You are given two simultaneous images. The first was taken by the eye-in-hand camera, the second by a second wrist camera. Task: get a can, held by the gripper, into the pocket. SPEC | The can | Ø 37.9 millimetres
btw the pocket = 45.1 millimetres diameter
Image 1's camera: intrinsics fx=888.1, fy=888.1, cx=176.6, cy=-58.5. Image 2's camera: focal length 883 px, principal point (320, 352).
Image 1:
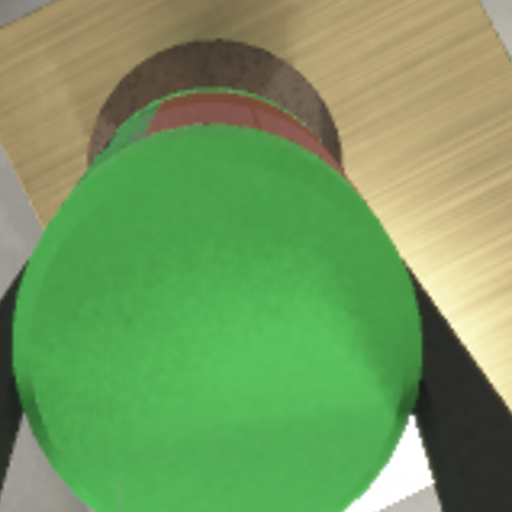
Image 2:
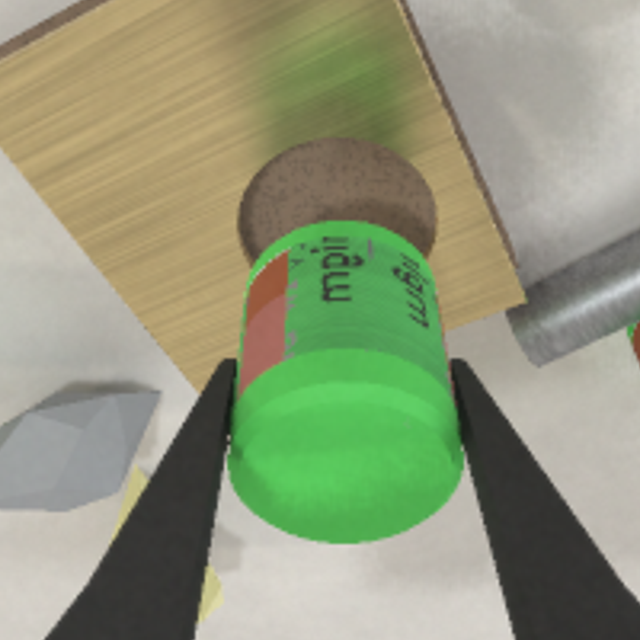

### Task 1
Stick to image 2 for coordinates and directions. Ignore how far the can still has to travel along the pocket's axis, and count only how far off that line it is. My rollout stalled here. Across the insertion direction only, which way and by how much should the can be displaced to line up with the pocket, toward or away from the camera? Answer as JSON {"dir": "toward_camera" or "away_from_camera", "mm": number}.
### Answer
{"dir": "away_from_camera", "mm": 1.9}
